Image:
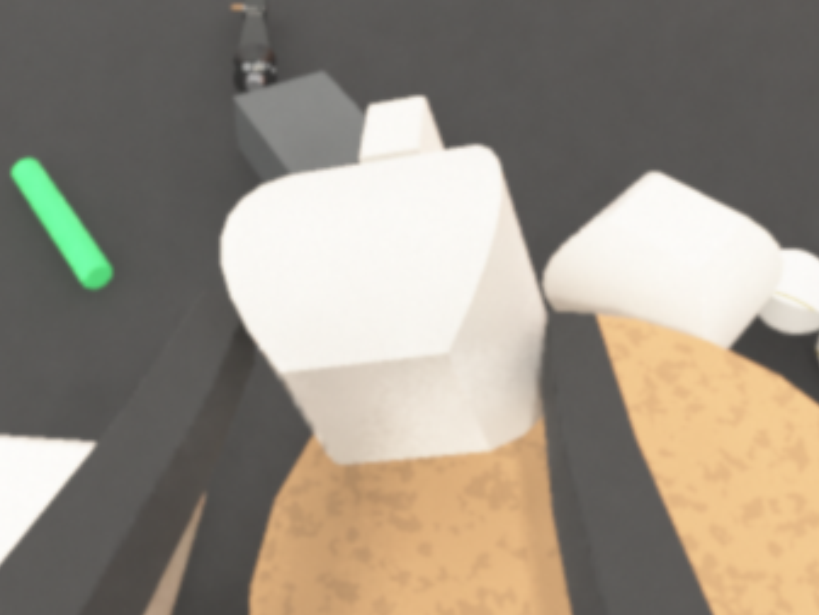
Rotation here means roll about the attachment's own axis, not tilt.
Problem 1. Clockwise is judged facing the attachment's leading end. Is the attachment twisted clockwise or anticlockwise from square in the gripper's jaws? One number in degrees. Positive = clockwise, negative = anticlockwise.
17
